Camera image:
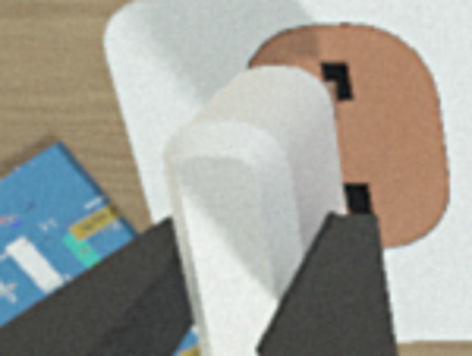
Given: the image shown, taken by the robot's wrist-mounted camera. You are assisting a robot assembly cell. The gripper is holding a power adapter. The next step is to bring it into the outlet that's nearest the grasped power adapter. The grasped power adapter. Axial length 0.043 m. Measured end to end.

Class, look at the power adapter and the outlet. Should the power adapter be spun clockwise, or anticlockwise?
anticlockwise

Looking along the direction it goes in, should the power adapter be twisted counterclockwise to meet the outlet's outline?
Yes.

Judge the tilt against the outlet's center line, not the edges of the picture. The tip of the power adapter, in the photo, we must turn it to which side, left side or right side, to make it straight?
right

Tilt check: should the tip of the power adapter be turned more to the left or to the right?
right
